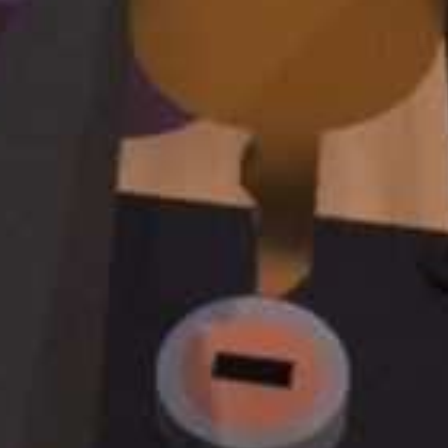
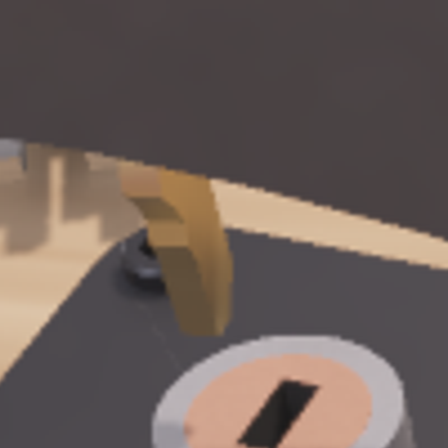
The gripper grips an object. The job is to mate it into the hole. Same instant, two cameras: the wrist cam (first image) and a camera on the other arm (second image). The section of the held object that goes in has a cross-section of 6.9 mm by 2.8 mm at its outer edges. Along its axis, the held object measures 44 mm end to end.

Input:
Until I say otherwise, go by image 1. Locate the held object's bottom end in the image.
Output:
(270, 284)

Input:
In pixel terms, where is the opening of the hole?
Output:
(252, 370)

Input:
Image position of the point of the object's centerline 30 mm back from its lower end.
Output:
(286, 17)

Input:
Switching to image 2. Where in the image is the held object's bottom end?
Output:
(205, 326)

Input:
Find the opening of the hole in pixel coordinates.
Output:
(278, 415)

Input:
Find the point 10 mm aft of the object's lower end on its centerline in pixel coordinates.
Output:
(171, 207)

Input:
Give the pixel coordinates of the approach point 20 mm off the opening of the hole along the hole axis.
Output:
(220, 184)

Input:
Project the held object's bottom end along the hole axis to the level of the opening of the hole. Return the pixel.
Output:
(224, 396)

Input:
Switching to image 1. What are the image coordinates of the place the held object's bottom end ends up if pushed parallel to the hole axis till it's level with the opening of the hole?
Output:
(268, 332)

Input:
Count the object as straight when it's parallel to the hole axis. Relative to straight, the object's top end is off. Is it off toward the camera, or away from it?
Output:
away

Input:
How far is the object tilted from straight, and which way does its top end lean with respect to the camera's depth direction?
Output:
2 degrees, top end away from the camera

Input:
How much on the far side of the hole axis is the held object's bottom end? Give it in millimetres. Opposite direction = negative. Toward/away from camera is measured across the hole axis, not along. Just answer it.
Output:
4.4

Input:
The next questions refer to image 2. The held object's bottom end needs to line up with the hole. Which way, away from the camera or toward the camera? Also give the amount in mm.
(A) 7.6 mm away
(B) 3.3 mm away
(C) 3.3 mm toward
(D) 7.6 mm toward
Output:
C

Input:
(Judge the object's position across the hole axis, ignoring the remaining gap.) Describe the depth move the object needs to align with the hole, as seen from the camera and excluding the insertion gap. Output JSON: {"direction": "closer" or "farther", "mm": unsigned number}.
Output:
{"direction": "closer", "mm": 3.3}
